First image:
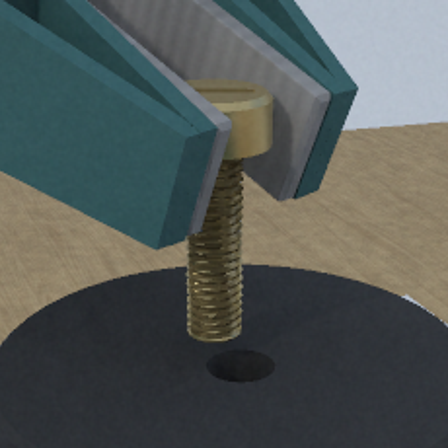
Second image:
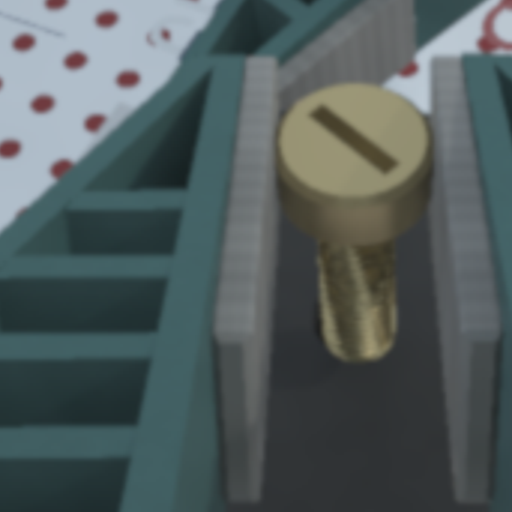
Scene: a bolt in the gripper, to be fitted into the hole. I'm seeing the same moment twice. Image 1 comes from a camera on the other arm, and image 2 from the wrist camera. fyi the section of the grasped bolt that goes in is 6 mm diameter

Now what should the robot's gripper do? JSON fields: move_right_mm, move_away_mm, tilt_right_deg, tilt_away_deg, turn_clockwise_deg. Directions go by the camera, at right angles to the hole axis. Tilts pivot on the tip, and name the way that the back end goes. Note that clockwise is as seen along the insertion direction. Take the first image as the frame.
{"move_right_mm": 2.8, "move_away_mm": -2.3, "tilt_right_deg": 0, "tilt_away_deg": -1, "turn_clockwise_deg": 0}
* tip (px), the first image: (214, 332)
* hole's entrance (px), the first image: (240, 365)
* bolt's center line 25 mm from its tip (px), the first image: (213, 90)
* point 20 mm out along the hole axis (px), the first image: (241, 182)
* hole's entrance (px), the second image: (354, 316)
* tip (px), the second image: (359, 333)
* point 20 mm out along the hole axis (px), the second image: (354, 168)
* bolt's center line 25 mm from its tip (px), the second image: (353, 138)
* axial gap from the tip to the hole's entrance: 2.9 mm
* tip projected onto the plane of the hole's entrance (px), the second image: (359, 352)
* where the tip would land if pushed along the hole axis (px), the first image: (214, 355)
